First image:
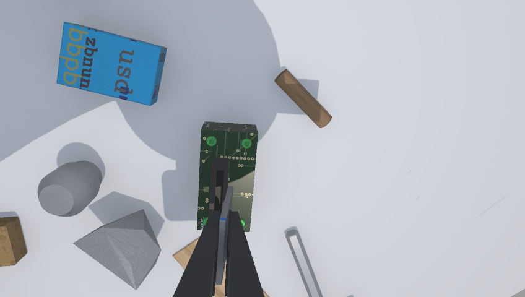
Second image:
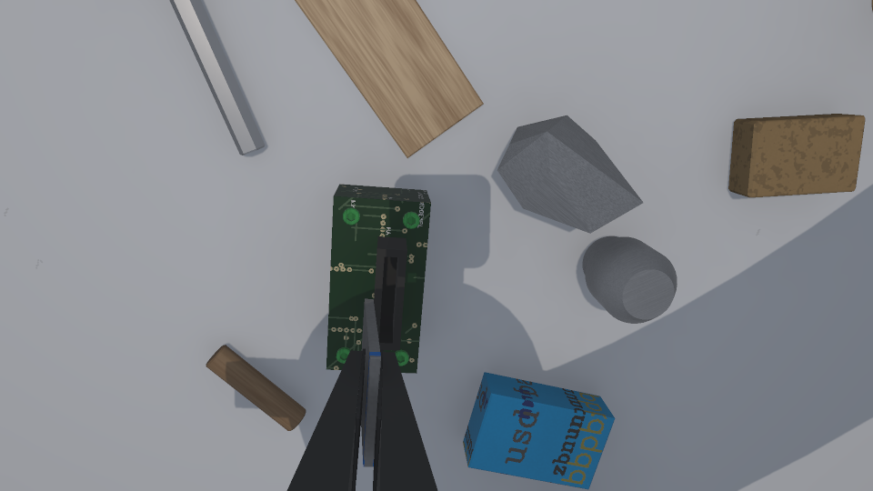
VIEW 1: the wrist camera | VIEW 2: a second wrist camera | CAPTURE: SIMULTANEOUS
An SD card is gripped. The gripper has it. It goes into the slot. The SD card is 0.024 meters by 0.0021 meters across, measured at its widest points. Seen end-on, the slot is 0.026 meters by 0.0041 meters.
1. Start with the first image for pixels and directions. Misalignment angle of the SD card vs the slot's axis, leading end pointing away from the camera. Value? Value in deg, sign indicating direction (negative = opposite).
0
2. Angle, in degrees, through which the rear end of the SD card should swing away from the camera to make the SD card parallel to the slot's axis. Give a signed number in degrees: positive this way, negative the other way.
0
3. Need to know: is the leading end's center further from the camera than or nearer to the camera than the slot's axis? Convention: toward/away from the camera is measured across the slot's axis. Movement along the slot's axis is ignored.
Nearer
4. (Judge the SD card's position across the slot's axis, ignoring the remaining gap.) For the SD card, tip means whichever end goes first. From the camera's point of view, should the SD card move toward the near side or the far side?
Toward the far side.
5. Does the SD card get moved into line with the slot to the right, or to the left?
left
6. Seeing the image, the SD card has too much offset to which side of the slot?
The right
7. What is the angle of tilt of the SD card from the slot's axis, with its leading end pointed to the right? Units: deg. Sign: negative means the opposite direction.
4
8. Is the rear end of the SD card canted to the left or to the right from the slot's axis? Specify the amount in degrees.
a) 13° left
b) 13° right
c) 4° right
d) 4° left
d
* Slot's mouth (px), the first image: (218, 195)
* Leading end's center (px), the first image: (228, 212)
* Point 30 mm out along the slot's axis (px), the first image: (215, 224)
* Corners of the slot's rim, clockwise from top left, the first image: (215, 170), (224, 170), (221, 220), (213, 219)
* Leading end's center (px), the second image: (366, 344)
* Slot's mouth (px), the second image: (388, 300)
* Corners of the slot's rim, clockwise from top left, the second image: (384, 256), (398, 257), (392, 343), (378, 342)
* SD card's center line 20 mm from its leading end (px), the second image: (369, 384)
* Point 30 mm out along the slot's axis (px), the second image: (388, 345)
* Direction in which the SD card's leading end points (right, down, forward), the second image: [-0.15, -0.27, 0.95]
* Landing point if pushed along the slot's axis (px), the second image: (369, 308)
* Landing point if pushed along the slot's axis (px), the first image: (229, 191)
